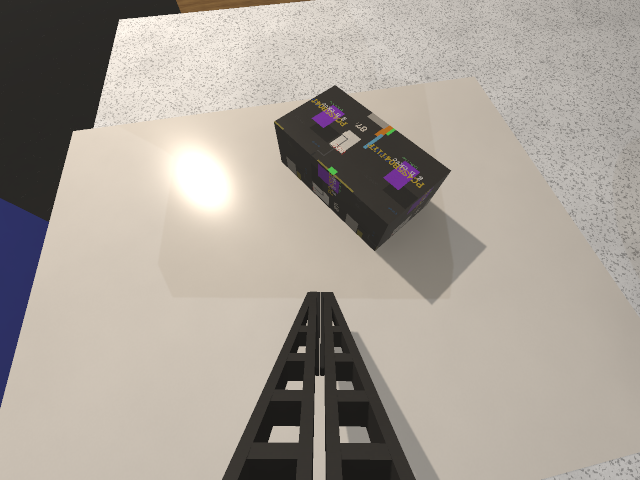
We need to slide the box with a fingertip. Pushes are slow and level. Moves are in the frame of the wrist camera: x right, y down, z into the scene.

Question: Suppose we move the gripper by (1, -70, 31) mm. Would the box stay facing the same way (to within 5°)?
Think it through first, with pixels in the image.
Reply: The push goes from (320, 295) to (322, 164).
In the image, it goes mostly up.
The center of mass is at (354, 165).
The push's line passes left of the center of mass.
Pushing up, left of the center of mass, turns it clockwise.
Answer: No.

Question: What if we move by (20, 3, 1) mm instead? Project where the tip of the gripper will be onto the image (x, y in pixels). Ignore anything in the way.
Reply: (364, 300)

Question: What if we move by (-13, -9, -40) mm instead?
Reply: (278, 295)
